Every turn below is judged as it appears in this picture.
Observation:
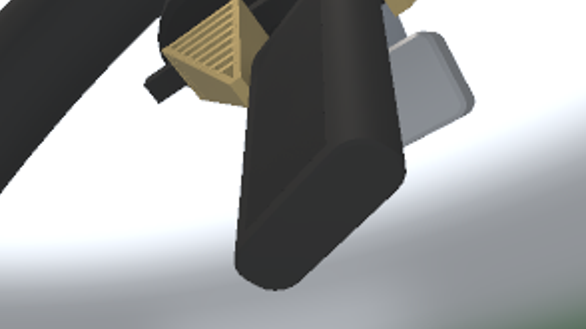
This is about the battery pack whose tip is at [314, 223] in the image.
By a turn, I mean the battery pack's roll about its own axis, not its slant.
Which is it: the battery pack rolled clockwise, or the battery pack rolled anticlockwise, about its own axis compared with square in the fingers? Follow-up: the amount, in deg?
Anticlockwise, 20°
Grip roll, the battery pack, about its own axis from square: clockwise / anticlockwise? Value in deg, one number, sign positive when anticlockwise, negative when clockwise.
+20
